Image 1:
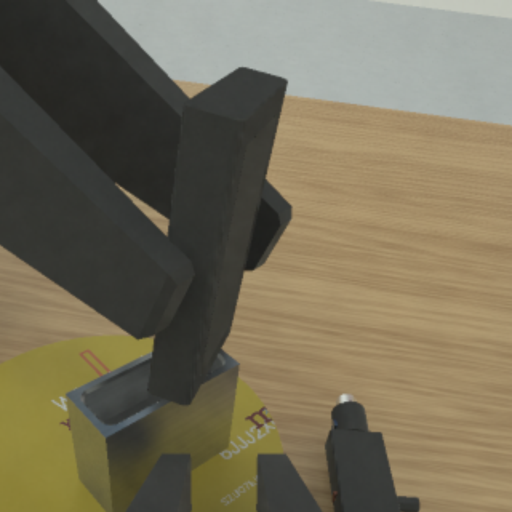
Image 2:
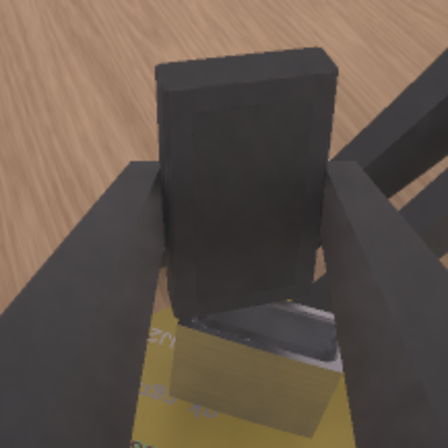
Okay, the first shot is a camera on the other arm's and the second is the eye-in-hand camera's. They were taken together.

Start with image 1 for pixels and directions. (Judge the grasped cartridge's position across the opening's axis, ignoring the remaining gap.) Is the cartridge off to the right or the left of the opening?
It's off to the right.
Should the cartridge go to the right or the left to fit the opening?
It should go to the left.
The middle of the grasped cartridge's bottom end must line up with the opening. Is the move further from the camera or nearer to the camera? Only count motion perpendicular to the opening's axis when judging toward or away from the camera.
Nearer
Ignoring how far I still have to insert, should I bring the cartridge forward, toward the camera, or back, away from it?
I should bring it forward.
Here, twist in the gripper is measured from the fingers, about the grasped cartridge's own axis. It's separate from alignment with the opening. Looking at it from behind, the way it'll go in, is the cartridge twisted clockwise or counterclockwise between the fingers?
counterclockwise
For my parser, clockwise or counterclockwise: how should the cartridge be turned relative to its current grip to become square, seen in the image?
clockwise
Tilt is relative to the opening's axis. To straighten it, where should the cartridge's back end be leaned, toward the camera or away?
It should be leaned toward the camera.
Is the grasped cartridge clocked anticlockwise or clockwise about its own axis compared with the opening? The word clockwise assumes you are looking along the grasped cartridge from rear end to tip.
Anticlockwise
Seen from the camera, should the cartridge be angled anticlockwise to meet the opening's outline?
No
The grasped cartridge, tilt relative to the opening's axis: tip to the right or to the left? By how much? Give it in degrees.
Left, 6°
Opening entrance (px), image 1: (156, 378)
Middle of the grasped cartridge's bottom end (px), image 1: (192, 359)
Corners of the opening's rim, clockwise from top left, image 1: (79, 395), (196, 337), (226, 362), (108, 426)
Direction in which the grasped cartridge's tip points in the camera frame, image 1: [-0.18, 0.74, 0.64]
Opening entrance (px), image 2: (268, 322)
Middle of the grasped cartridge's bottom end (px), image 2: (240, 293)
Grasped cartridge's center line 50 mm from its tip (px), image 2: (246, 106)
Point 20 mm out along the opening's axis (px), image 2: (283, 265)
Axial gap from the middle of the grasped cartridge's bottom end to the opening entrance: 3.8 mm
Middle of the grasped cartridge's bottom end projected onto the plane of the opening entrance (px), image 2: (237, 303)
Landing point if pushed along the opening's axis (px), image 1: (191, 371)
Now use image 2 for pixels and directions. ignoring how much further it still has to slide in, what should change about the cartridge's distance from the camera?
make it closer
